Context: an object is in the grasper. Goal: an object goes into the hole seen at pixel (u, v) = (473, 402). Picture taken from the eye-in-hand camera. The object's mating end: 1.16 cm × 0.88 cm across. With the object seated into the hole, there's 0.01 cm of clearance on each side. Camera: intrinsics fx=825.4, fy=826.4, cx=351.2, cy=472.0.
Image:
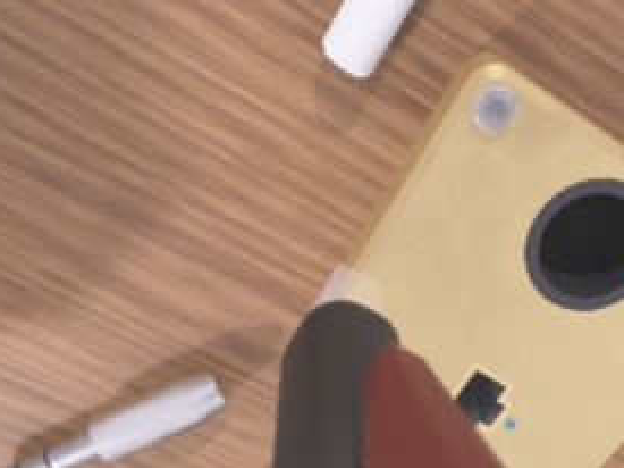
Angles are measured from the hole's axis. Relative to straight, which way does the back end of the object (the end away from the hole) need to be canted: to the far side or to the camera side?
Camera side
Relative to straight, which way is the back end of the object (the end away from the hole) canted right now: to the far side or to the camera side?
Far side
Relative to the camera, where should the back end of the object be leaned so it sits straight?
Toward the camera
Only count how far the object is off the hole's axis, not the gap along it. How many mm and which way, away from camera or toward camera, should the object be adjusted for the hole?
28.6 mm away from the camera.
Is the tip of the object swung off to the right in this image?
No.
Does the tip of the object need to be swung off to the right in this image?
Yes.
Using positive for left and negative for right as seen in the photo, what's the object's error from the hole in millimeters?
+20.9 mm
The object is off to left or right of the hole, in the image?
Left
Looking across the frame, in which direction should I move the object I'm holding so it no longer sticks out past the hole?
To the right.
